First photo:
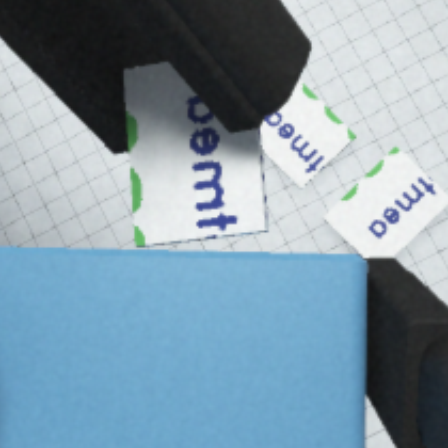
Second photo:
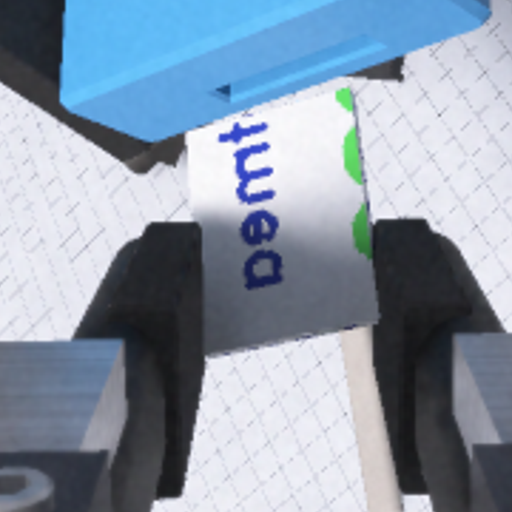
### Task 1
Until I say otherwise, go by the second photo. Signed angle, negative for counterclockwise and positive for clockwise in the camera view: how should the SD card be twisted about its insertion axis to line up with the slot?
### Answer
-17.5°

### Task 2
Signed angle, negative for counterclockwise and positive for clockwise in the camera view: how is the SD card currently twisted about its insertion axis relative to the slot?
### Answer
17.5°

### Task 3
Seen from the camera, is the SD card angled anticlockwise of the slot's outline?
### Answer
No

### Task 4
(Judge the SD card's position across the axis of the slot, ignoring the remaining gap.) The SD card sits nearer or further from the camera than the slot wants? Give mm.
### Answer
Further, 6 mm.

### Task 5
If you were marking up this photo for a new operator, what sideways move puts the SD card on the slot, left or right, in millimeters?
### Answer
Right, 3 mm

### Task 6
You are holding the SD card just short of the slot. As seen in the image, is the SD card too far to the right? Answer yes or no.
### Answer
No

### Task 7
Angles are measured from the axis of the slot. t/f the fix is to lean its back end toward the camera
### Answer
false

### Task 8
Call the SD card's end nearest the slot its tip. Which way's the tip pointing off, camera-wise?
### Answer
Away from the camera.

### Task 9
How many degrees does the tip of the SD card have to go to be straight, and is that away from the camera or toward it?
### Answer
3.9°, toward the camera

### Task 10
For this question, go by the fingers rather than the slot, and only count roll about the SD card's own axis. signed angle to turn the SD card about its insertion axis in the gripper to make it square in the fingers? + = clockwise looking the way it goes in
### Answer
+22.1°

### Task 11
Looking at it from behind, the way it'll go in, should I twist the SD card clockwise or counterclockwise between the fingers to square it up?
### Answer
clockwise

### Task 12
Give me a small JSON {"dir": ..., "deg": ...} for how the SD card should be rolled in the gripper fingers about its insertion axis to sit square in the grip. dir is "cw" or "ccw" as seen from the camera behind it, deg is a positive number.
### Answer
{"dir": "cw", "deg": 22.1}

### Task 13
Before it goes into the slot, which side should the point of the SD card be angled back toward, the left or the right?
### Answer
It should be angled back toward the right.
